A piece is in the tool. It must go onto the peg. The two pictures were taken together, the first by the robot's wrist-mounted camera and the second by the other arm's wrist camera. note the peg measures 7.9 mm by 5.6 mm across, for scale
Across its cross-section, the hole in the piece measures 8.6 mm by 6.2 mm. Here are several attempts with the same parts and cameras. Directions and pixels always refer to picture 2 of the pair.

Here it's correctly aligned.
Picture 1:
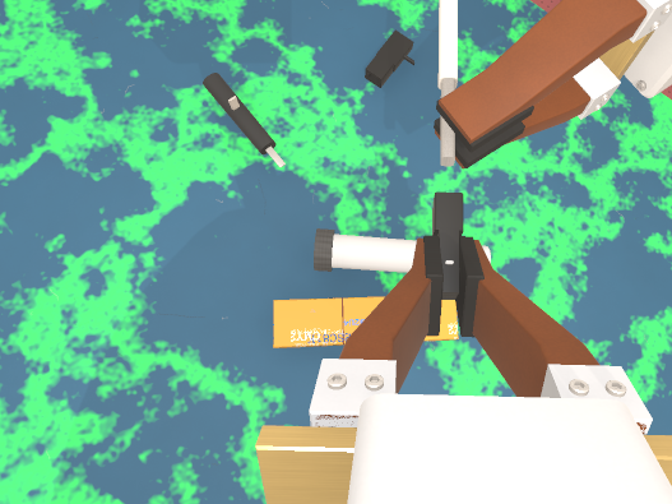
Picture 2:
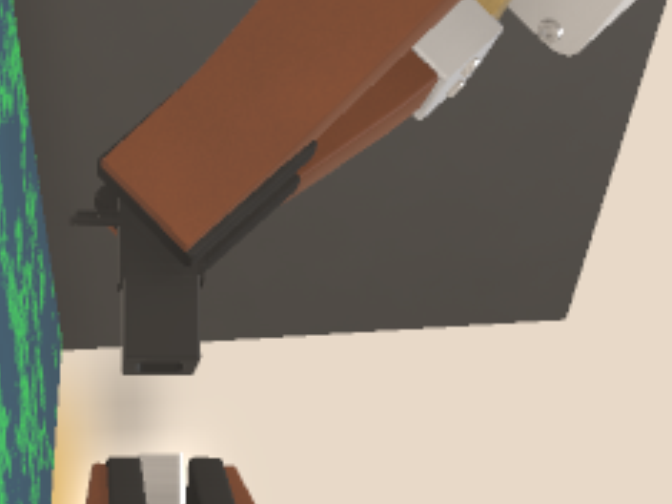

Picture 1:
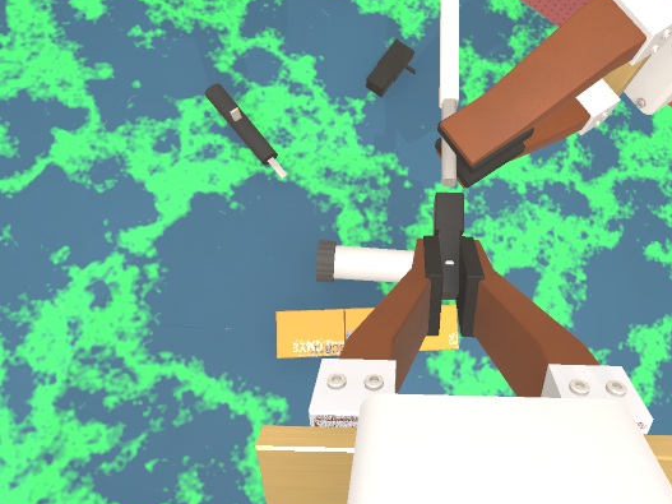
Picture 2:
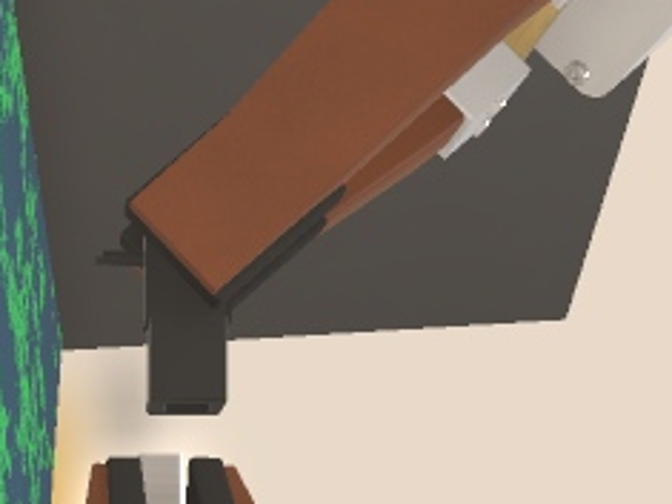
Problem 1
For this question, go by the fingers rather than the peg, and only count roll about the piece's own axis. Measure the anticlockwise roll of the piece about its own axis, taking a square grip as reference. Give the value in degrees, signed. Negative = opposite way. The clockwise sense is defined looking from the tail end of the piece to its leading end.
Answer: 0
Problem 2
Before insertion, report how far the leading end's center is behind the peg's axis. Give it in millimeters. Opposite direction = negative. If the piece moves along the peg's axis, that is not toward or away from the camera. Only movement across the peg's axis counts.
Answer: 1.1
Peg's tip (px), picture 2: [159, 456]
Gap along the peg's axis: 9.0 mm

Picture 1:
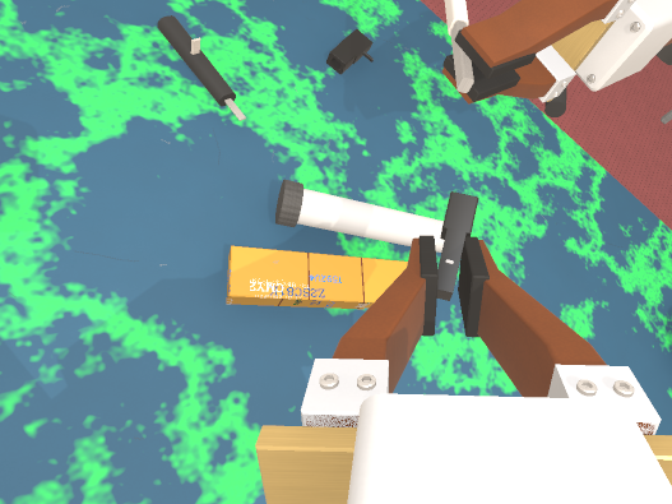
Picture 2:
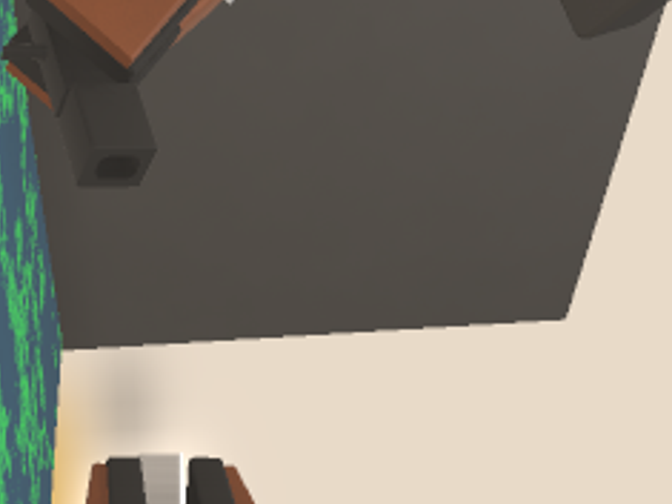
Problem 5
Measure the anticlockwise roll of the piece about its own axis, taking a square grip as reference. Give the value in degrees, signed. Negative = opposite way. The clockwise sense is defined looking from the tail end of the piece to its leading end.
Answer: 1
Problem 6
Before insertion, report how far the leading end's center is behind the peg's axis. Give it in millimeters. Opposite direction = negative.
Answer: 2.5
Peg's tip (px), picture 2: [159, 456]
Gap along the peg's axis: 55.0 mm

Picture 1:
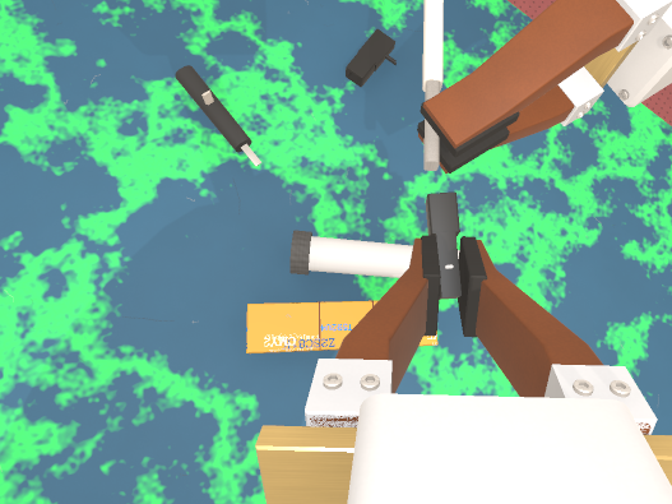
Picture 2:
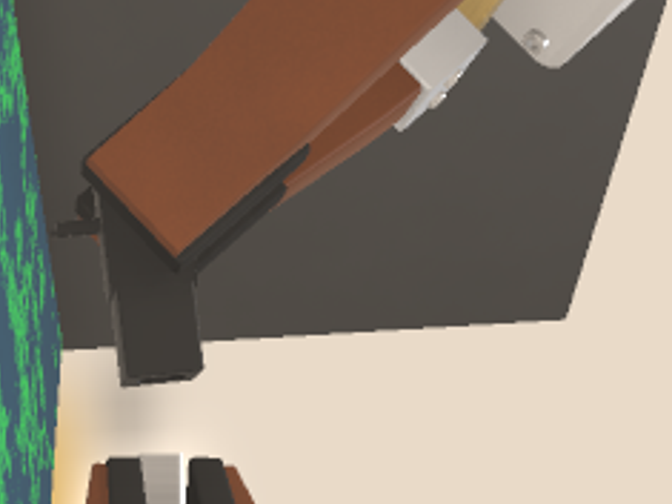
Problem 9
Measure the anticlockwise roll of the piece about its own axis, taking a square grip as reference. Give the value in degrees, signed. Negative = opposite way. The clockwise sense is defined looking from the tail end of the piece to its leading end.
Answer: 0
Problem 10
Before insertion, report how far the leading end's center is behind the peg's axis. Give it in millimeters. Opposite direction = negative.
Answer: -3.6
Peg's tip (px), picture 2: [159, 456]
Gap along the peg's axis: 13.0 mm

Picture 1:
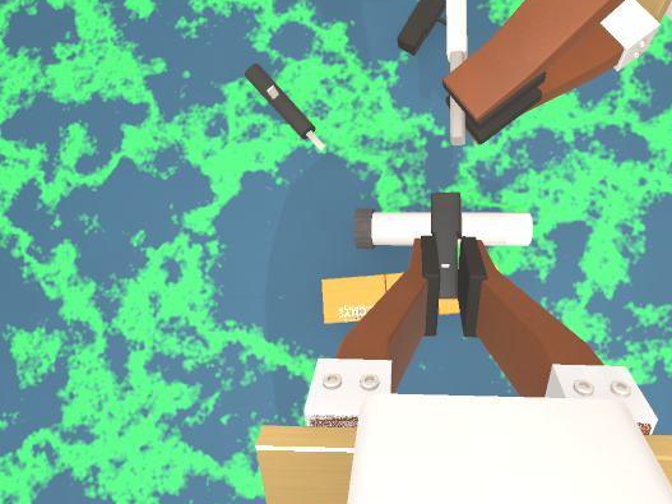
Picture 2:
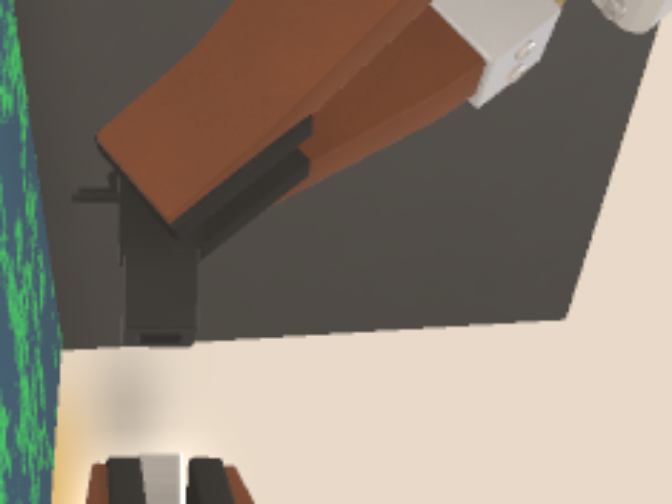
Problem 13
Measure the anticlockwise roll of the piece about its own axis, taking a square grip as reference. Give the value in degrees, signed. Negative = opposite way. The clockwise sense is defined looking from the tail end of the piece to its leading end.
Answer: 10
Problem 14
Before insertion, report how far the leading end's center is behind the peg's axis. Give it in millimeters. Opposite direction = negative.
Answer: 4.6
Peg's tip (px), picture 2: [159, 456]
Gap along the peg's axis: 22.9 mm

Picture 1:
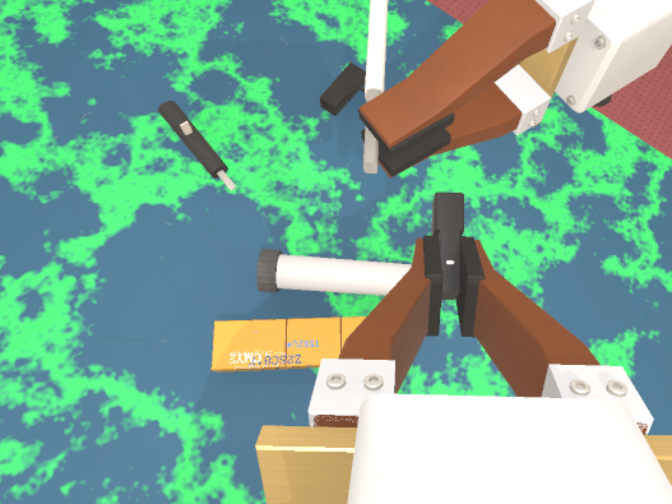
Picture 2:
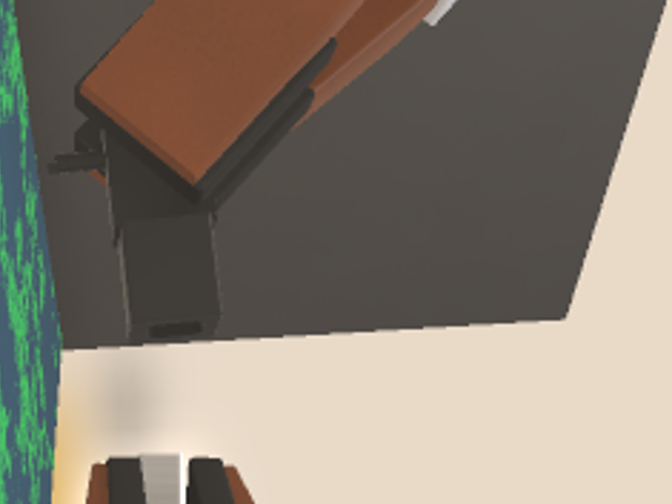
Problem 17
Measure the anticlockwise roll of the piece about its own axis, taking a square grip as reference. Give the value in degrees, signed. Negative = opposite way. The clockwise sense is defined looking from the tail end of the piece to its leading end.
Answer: -2
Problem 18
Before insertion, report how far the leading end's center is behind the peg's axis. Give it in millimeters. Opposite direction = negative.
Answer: -30.8
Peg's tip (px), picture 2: [159, 456]
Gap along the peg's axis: 12.9 mm
